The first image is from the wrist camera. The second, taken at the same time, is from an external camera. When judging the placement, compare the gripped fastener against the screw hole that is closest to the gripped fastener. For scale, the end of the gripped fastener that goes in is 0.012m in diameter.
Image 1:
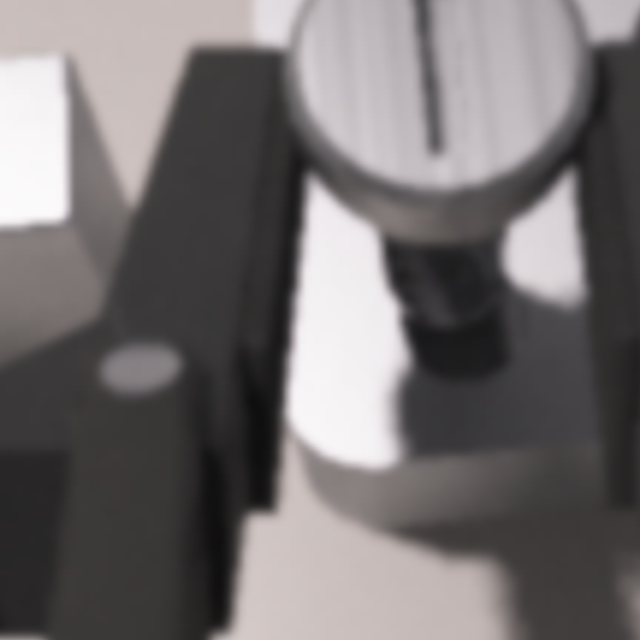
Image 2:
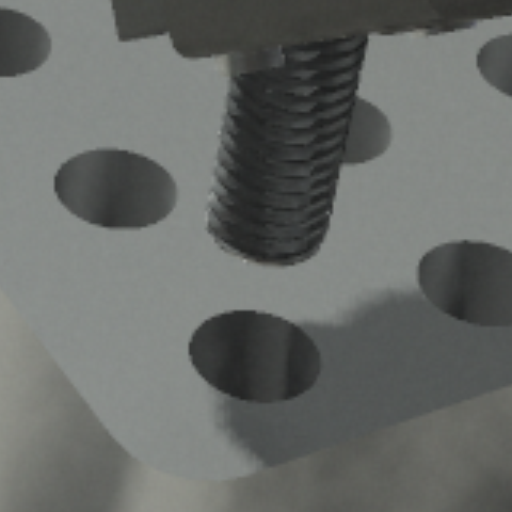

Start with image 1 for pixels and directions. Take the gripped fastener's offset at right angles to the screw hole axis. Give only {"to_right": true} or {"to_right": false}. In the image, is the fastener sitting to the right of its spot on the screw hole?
{"to_right": false}

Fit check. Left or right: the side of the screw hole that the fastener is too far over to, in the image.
Left
